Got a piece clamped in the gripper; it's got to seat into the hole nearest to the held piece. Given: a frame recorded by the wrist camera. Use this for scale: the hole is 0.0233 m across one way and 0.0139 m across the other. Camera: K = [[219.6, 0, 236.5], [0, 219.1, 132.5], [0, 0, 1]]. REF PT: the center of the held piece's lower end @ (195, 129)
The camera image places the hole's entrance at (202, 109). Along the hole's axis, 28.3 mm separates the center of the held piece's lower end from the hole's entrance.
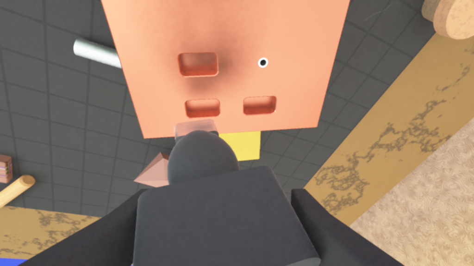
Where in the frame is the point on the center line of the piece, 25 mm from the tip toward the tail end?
(201, 159)
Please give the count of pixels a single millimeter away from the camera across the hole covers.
1.3
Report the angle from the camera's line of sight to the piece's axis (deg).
37
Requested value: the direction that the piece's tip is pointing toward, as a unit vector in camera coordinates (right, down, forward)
[-0.27, -0.60, 0.75]
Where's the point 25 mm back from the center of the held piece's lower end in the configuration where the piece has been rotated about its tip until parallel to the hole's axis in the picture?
(193, 158)
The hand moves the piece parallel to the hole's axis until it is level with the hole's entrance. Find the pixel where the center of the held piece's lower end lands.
(196, 106)
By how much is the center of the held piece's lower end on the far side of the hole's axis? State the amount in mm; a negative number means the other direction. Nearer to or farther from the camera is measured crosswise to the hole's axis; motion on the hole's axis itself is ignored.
-2
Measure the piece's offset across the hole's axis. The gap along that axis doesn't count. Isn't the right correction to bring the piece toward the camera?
No
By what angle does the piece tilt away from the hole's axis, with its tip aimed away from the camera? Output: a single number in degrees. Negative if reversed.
-1
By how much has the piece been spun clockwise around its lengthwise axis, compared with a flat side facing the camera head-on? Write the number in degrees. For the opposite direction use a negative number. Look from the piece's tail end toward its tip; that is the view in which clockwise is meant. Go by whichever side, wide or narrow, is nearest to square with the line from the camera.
4
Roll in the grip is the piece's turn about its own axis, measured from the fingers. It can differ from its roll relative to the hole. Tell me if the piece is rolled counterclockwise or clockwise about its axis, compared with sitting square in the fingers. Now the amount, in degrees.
1° clockwise
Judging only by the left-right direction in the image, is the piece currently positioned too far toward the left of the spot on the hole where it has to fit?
Yes
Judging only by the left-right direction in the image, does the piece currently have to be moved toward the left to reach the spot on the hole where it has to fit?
No
